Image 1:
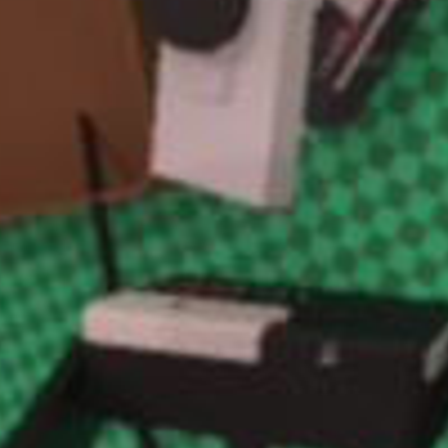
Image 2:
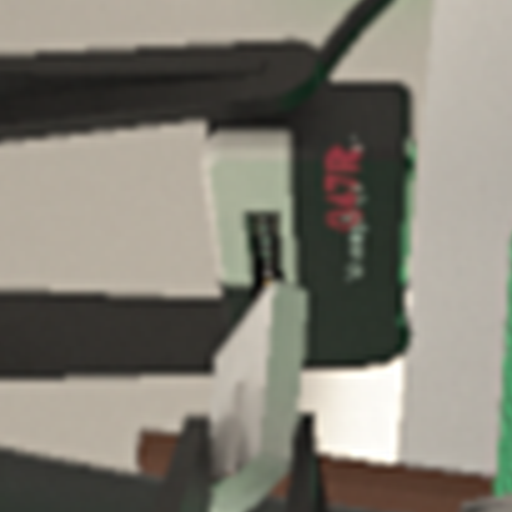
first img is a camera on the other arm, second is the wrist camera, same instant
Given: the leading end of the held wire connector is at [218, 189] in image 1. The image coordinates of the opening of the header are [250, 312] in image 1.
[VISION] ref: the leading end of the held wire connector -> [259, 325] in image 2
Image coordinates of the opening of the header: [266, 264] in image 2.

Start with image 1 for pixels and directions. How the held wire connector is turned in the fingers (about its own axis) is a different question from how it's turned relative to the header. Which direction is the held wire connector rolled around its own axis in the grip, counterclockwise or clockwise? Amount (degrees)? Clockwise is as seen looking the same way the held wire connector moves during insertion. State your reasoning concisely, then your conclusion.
Across its leading end, its midline runs from [204, 190] to [232, 189]
Square in the fingers, that would run from [211, 191] to [226, 187]
So it's rolled about 26° clockwise
So: 26 degrees clockwise

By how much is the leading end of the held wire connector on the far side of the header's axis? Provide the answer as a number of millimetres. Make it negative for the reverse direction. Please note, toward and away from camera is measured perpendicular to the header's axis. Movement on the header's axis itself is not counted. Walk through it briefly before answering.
Image 1: leading end at [218, 189], header at [250, 312]
Image 2: leading end at [259, 325], header at [266, 264]
Let g be the gap along the axis, d the offset away from image 1's camera, and s the offset to the right in image 1
s ≈ -4.6 mm
In image 1 it looks 16.4 mm out along the axis: 0.98 g + 0.22 d = 16.4
In image 2 it looks -0.5 mm across the axis (right is positive): 0.88 d + 0.48 s = -0.5
Solving: g = 16.3 mm, d = 1.9 mm
So: +1.9

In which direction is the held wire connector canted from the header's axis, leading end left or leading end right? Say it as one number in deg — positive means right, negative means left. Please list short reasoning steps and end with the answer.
Leading end at [218, 189]
10 mm back along its center line: [226, 114]
If it were straight, that would be at [219, 113]
The difference has a component of 6.4 px right
At about 7.63 px/mm, that's 6.4 / 7.63 = 0.8 mm
Its back end leans asin(0.8 / 10) = 5° that way, so its leading end points left
So: -5

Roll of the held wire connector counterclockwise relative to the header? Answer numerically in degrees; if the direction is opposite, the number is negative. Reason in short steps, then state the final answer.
Across its leading end, its midline runs from [204, 190] to [232, 189]
Matched to the header, that would run from [211, 191] to [226, 187]
So it's rolled about 26° clockwise
So: -26

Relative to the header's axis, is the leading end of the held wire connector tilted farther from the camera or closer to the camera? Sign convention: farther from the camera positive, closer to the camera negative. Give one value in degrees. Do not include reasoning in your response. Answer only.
+4

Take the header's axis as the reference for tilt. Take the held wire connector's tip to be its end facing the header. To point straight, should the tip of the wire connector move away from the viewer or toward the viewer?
toward
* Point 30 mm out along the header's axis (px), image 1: [255, 87]
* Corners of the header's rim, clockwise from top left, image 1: [163, 307], [181, 299], [338, 317], [326, 325]
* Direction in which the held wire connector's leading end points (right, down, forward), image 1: [-0.14, 0.94, 0.31]
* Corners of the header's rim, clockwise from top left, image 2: [242, 210], [280, 210], [287, 312], [253, 312]
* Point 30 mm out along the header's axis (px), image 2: [256, 421]
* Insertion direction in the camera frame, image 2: [0.01, -0.84, 0.54]
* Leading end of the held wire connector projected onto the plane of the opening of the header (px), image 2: [264, 242]
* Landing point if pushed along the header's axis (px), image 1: [217, 308]
